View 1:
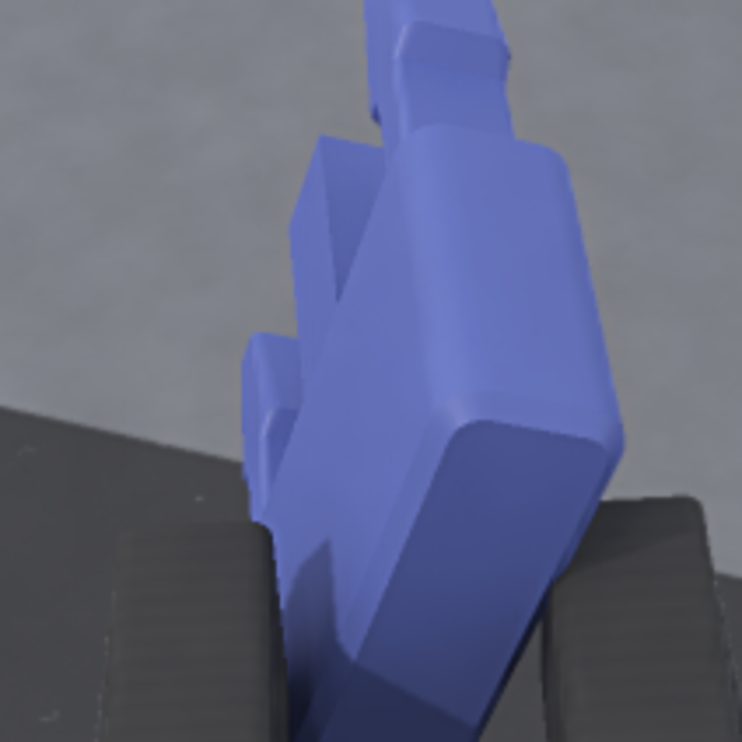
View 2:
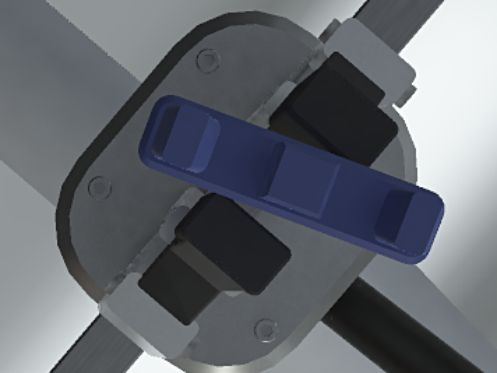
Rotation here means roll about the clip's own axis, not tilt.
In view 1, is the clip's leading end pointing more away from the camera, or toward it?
Away
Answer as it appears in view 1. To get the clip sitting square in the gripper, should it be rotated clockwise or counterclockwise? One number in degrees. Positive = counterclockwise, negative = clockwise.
+20
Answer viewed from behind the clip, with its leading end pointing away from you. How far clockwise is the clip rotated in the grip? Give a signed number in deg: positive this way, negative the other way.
+20
